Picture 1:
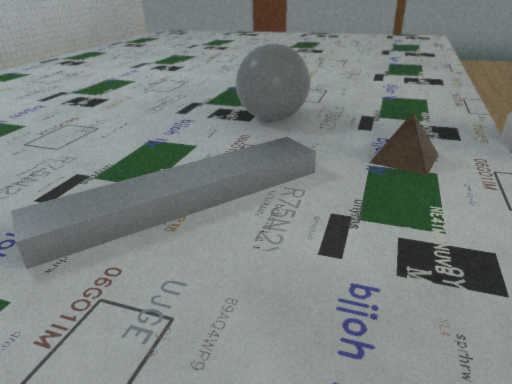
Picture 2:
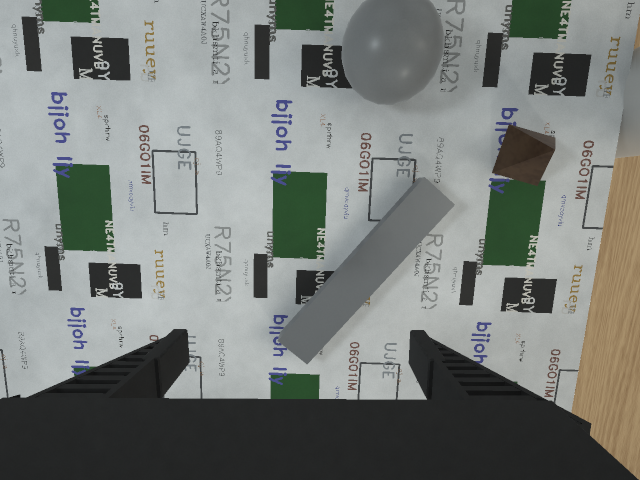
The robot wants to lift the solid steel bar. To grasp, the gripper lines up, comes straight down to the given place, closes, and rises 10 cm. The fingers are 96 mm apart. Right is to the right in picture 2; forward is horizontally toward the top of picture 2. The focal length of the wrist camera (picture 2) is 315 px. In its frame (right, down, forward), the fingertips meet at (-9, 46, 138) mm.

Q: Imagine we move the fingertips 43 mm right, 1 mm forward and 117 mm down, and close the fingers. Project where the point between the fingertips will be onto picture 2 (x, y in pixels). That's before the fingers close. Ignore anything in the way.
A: (363, 274)

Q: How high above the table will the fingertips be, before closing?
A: 13 mm

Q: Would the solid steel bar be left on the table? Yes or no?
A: Yes

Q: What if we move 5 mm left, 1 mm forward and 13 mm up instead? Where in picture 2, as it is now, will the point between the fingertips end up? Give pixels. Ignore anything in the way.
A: (282, 360)

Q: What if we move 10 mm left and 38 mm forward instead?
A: (275, 262)
